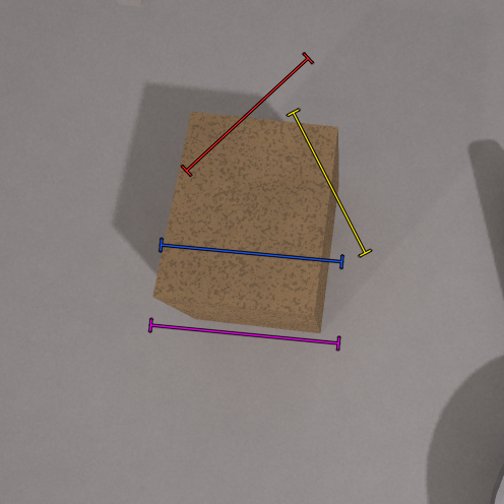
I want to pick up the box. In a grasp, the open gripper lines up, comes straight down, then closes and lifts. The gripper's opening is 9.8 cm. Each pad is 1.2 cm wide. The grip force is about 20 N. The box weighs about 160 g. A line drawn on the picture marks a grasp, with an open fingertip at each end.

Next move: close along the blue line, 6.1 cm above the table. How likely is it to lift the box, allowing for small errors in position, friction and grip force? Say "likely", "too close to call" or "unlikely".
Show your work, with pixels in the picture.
Open fingertips: [161, 244] and [341, 261]
Way in: clear.
The fingers overlap it by 2.0 cm from their tips.
Width at the pads: 7.9 cm
Once gripped, the pads press on it head-on.
Weight: about 160 g
Center of mass: [260, 231], 1.8 cm horizontally from the middle of where it's gripped
The pads can hold that.
Answer: likely
